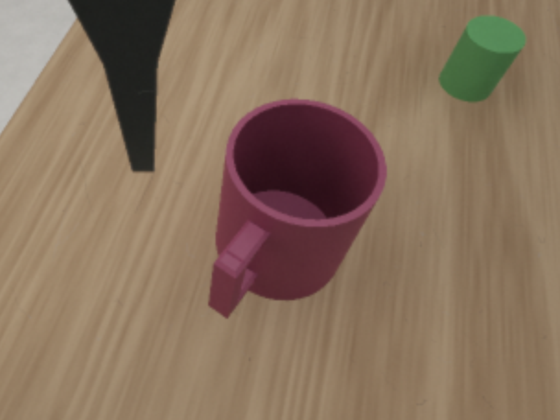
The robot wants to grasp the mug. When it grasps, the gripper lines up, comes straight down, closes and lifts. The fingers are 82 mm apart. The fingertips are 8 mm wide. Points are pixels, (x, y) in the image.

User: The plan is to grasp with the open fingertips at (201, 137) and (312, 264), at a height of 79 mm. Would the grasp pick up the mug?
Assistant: No.
